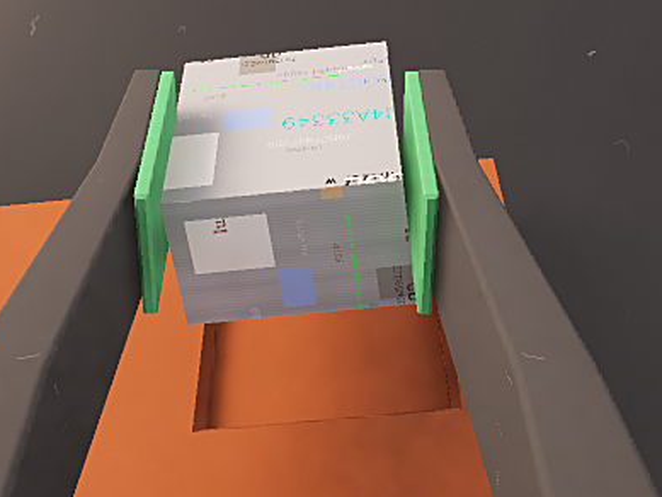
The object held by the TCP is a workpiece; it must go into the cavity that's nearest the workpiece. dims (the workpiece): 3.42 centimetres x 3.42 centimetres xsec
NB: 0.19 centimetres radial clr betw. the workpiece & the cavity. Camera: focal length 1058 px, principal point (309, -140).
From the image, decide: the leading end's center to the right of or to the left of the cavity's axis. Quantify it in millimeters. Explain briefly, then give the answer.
Leading end at (302, 231), cavity at (324, 313)
Gap along the axis ≈ 18.2 mm
Pushed straight in, it lands at (315, 313)
Its miss has a component of 8.7 px to the left
Scale that way ≈ 5.92 px/mm
Offset = 8.7 / 5.92 = 1.5 mm
=> left, 1.5 mm
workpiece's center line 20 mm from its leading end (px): (285, 131)
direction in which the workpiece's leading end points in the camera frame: [0.13, 0.91, 0.40]
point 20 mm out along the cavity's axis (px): (310, 221)
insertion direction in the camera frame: [0.12, 0.91, 0.40]
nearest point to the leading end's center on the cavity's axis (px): (311, 230)
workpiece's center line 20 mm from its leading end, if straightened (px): (286, 131)
